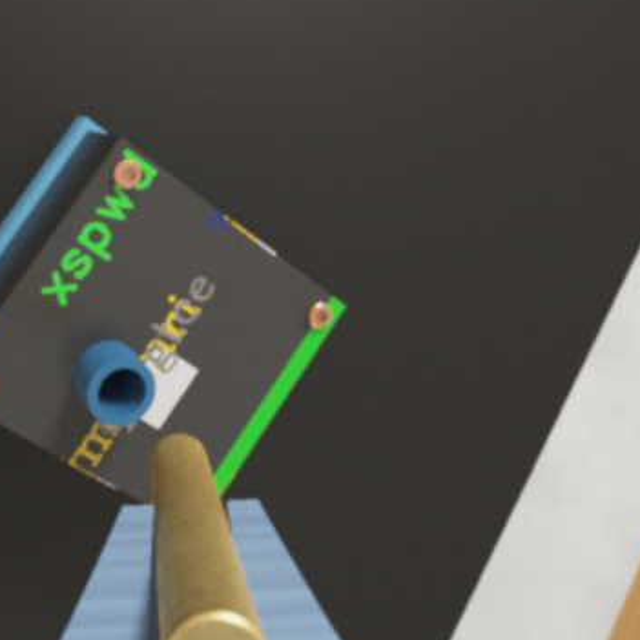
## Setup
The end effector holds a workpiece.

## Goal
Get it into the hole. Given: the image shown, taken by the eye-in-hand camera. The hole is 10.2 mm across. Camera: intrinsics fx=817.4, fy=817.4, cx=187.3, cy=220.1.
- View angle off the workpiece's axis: 15 deg
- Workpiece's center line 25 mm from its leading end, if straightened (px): (241, 539)
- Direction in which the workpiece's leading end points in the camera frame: [-0.06, 0.03, 1.00]
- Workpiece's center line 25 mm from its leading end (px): (187, 511)
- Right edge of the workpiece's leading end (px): (204, 459)
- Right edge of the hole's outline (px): (146, 389)
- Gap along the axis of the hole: 33.1 mm
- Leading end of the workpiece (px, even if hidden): (178, 461)
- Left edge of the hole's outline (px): (97, 395)
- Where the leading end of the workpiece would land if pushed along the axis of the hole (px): (122, 392)
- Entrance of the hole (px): (122, 392)
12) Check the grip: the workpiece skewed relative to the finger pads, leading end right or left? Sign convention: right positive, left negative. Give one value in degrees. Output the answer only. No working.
-3
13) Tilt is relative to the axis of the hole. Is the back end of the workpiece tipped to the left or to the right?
left
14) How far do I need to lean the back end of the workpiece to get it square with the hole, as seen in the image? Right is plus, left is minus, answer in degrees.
17°
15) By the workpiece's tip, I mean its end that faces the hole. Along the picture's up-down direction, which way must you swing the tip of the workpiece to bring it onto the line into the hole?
Upward
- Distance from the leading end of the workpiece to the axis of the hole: 0.1 mm
